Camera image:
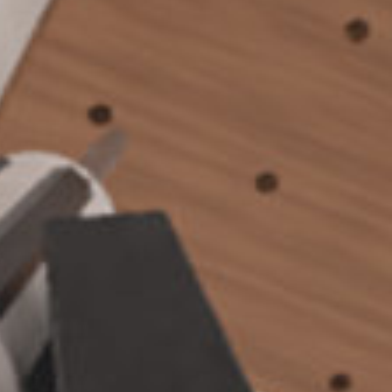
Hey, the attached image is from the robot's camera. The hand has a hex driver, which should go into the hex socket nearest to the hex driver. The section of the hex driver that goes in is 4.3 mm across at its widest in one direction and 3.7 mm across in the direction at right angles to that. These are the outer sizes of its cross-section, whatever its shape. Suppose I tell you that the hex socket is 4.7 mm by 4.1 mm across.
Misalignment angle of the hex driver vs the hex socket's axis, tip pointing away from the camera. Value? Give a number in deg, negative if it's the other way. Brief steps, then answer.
Tip at (115, 140)
50 mm back along its center line: (74, 188)
If it were straight, that would be at (152, 321)
The difference has a component of 126.1 px toward the camera
At about 6.73 px/mm, that's 126.1 / 6.73 = 18.7 mm
Its tail end leans asin(18.7 / 50) = 22° that way, so its tip points away from the camera
Final answer: 22

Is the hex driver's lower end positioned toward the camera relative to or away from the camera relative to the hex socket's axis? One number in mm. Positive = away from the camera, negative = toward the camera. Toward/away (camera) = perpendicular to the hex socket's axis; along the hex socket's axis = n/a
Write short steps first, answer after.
Tip at (115, 140), hex socket at (100, 114)
Gap along the axis ≈ 12.3 mm
Pushed straight in, it lands at (109, 106)
Its miss has a component of 6.6 px toward the camera
Scale that way ≈ 5.29 px/mm
Offset = 6.6 / 5.29 = 1.2 mm
Final answer: -1.2

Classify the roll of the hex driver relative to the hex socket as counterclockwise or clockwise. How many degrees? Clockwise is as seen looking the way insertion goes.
Can't tell exactly from this view: somewhere between 20 degrees clockwise and 17 degrees counterclockwise. A closer look or another angle would help.
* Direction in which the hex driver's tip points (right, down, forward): [0.24, -0.02, 0.97]
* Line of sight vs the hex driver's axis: 9 degrees
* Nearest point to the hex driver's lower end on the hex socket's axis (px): (106, 148)
